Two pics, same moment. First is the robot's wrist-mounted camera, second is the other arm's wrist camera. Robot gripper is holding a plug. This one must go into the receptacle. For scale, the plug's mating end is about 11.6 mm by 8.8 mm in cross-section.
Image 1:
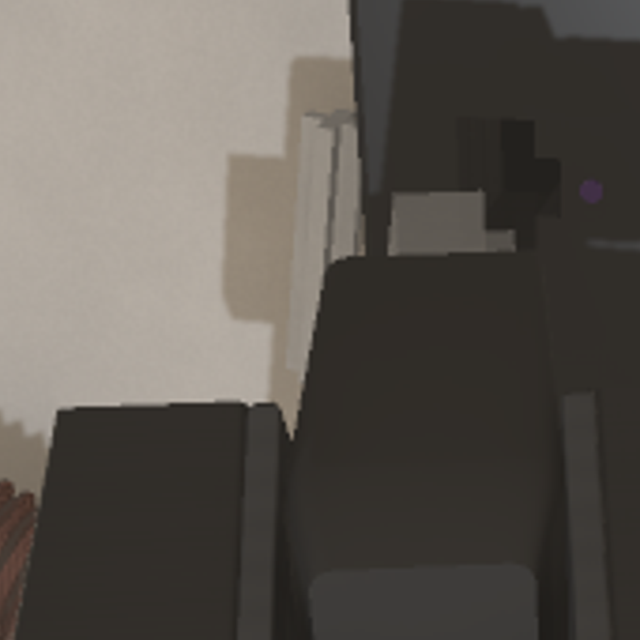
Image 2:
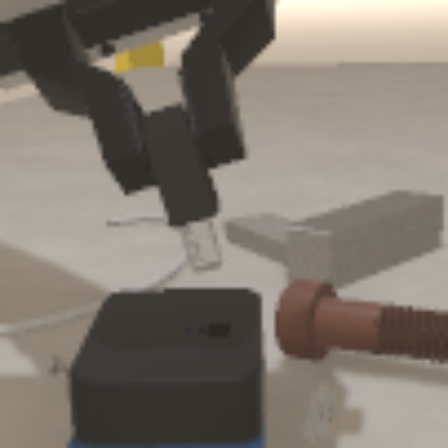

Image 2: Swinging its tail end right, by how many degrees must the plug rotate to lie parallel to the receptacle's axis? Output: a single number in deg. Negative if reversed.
15

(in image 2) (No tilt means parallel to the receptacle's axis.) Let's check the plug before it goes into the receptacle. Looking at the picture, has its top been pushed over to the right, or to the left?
Left

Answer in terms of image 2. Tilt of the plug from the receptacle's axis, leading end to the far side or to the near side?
near side

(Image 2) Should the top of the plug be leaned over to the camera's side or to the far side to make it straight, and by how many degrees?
To the camera's side, 4 degrees.

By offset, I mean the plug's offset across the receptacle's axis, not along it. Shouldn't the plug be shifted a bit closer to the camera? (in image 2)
No

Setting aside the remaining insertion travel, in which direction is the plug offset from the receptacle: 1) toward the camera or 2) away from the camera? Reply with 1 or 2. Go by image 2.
1

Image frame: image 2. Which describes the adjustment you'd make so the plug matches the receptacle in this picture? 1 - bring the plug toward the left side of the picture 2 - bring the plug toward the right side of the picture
2
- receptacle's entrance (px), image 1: x=496, y=184
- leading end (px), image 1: x=442, y=261
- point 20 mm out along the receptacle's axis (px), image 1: x=430, y=269
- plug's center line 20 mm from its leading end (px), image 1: x=437, y=391
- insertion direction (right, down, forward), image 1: [0.23, -0.39, 0.89]
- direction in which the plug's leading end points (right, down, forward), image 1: [-0.04, -0.44, 0.90]
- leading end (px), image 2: x=211, y=266
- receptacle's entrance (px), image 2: x=218, y=330
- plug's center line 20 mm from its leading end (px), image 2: x=191, y=201
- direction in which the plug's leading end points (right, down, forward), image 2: [0.30, 0.92, 0.25]
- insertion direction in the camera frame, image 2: [0.04, 0.94, 0.33]
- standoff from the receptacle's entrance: 20.4 mm
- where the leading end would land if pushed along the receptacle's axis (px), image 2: x=214, y=331
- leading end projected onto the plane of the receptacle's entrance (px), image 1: x=508, y=176
